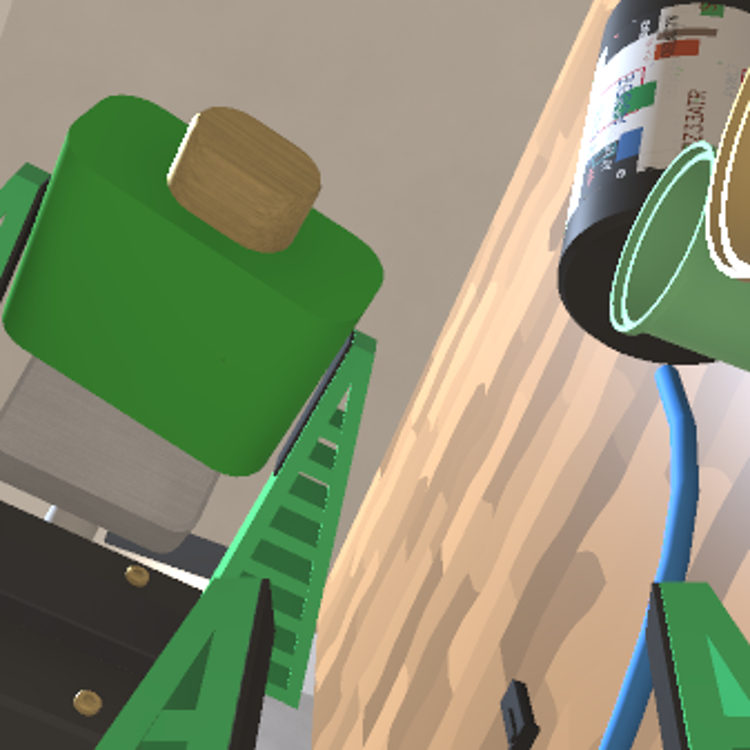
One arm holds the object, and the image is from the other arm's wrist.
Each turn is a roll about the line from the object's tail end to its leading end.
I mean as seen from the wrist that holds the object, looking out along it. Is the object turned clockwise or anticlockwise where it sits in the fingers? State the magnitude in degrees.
Anticlockwise, 10°
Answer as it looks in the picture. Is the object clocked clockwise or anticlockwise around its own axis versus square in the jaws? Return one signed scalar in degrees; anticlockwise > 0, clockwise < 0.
-10
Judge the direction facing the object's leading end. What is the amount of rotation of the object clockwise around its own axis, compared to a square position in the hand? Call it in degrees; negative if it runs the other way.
10
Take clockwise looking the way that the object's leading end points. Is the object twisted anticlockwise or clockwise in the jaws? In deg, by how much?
Anticlockwise, 10°
